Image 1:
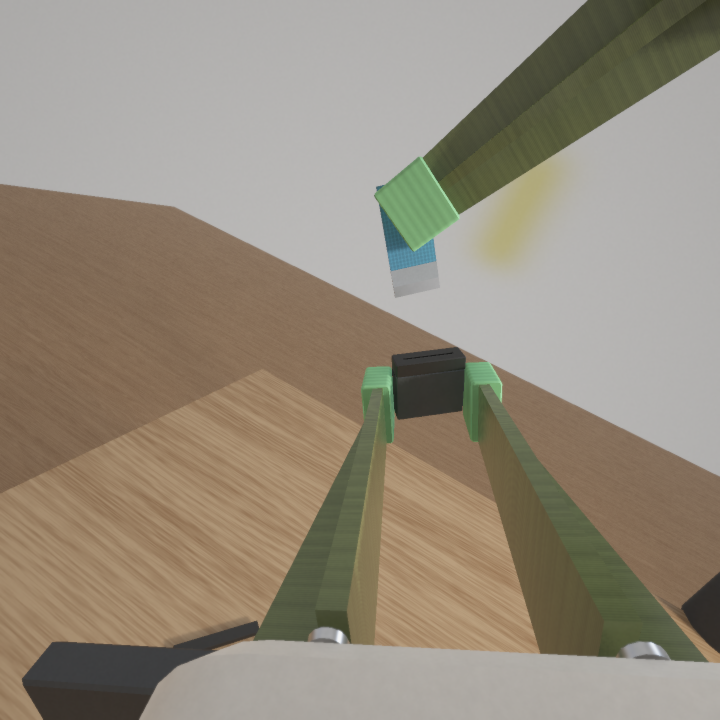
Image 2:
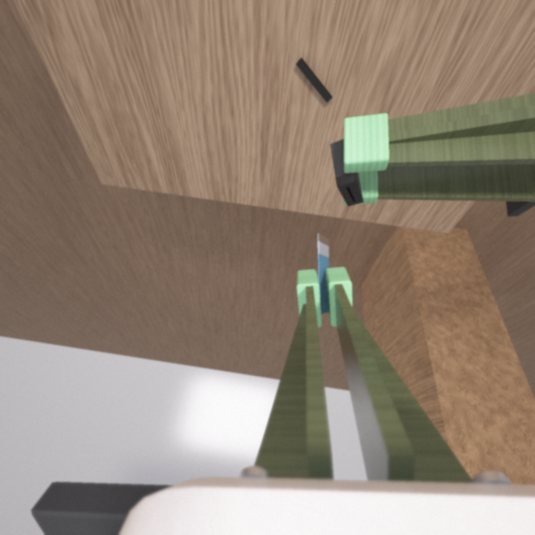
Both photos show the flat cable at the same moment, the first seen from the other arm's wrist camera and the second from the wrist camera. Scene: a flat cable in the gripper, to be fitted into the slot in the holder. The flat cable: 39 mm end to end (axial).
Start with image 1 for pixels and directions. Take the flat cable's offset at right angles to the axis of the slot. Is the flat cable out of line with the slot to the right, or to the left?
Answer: left

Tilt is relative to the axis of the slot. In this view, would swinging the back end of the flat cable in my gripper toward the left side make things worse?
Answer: Yes

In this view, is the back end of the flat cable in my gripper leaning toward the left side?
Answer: Yes

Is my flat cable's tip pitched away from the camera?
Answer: No.

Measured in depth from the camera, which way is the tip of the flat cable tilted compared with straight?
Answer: Toward the camera

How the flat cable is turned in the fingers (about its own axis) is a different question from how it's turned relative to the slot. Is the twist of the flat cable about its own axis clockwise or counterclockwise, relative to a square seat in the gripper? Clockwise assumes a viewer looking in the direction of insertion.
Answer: Counterclockwise

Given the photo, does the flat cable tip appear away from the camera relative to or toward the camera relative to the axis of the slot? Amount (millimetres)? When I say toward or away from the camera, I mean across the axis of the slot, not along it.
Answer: Away, 16.2 mm

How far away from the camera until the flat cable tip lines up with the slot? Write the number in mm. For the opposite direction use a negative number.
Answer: -16.2
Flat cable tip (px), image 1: [417, 292]
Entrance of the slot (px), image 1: [428, 355]
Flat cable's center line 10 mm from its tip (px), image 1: [413, 266]
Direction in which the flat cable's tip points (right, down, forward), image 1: [0.20, 0.92, 0.34]
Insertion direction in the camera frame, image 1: [0.07, 0.88, 0.48]
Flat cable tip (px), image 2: [323, 236]
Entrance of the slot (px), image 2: [351, 195]
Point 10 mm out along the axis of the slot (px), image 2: [354, 213]
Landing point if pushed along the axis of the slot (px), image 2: [318, 204]
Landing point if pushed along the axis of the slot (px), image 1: [417, 336]

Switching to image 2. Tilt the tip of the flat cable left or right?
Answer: Left
